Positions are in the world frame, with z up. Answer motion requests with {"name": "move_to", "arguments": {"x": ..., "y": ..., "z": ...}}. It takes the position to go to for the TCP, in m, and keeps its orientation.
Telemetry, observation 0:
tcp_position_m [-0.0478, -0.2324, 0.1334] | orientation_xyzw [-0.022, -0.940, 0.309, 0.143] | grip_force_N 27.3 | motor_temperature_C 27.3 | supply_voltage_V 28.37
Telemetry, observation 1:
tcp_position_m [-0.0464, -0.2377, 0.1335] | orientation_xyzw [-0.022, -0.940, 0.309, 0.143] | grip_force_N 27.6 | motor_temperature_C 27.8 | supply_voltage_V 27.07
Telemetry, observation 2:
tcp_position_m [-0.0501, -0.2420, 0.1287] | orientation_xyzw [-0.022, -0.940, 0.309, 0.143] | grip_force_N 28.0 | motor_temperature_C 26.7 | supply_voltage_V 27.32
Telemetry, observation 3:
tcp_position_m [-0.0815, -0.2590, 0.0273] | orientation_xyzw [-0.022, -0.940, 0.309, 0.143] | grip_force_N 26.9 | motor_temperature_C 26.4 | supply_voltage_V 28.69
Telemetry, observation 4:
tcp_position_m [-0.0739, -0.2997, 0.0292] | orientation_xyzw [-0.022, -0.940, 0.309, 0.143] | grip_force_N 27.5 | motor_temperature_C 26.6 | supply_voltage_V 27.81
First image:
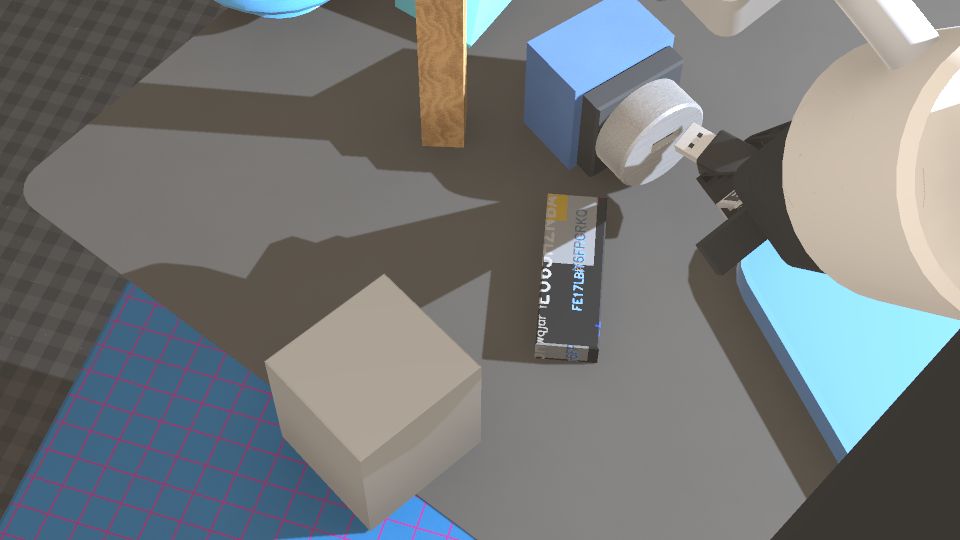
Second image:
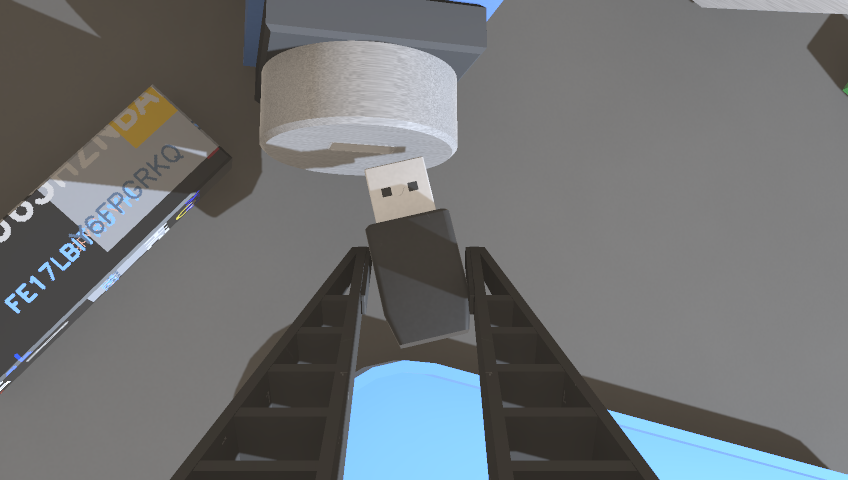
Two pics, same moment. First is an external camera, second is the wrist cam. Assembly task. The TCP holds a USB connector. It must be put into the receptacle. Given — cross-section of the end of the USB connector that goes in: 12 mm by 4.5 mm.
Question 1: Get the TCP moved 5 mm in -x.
{"name": "move_to", "arguments": {"x": -0.0789, "y": -0.2997, "z": 0.0292}}
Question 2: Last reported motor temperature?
26.6 C
